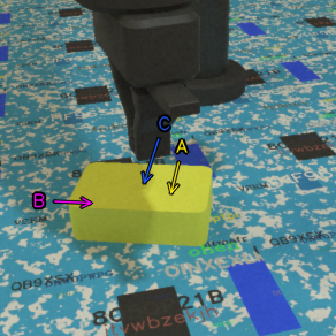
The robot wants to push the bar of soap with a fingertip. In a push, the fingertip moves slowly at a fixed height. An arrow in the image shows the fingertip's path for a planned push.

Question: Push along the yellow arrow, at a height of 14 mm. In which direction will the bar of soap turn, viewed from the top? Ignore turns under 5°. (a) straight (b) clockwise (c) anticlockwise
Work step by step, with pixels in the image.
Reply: The push goes from (178, 162) to (171, 192).
In the image, it goes mostly down.
The center of mass is at (144, 202).
The push's line passes right of the center of mass.
Pushing down, right of the center of mass, turns it clockwise.
Answer: b
